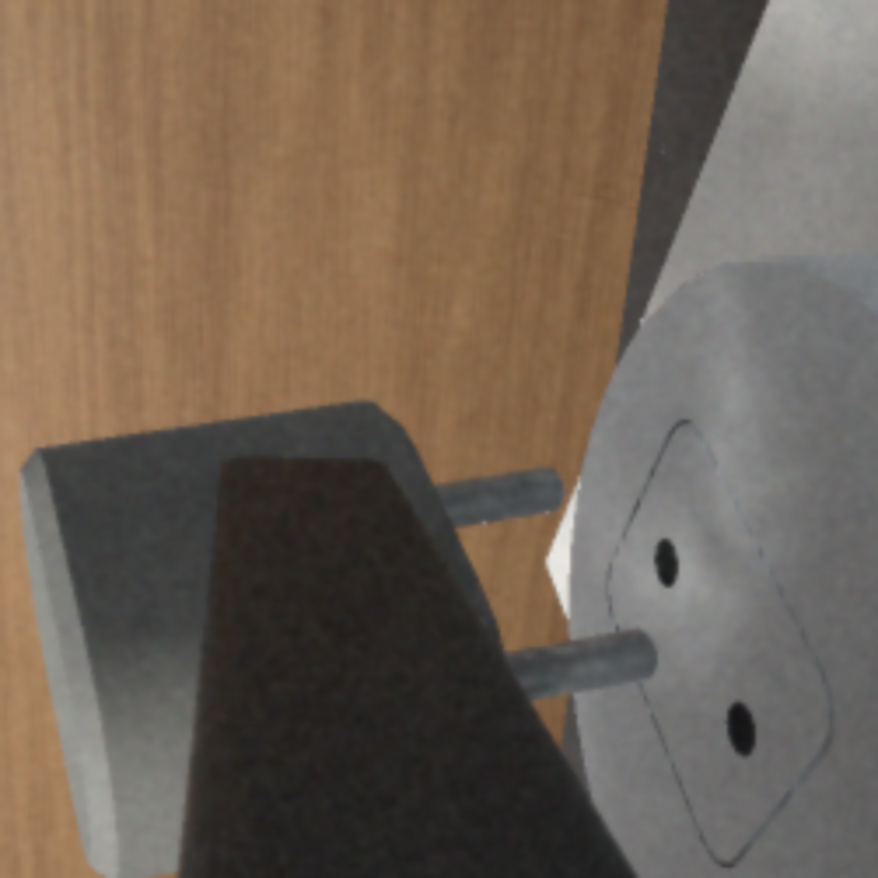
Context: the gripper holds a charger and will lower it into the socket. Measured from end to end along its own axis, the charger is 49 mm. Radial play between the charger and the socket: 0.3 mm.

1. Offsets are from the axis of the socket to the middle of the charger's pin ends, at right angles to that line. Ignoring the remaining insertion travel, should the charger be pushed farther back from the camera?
Yes.
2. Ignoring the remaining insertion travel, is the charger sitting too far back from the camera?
No.
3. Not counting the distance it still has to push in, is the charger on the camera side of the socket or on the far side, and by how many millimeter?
On the camera side, 6 mm.
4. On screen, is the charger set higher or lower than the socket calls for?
higher
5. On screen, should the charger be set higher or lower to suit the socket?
lower
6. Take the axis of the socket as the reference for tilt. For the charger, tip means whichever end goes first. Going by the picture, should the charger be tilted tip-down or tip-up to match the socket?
tip-down
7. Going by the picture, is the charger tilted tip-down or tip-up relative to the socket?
tip-up
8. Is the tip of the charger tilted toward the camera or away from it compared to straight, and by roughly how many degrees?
Away from the camera, 4°
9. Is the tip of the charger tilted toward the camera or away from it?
away
